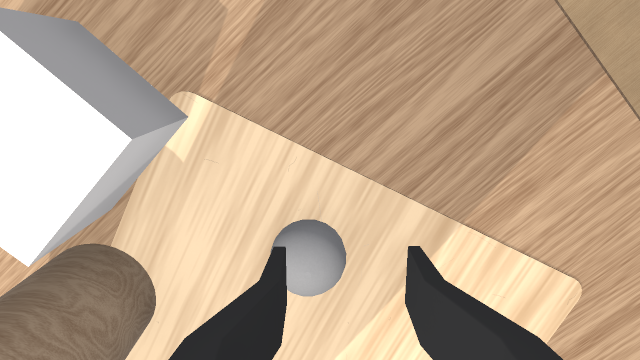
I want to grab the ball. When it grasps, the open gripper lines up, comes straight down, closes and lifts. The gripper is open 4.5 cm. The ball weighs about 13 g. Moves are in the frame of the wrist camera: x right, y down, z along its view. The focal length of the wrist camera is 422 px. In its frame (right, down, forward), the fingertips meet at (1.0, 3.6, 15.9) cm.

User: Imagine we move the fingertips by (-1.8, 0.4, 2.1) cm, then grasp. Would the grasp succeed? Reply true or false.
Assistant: false

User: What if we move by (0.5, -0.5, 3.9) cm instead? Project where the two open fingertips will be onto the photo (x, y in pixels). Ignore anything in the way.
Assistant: (302, 246) and (399, 246)
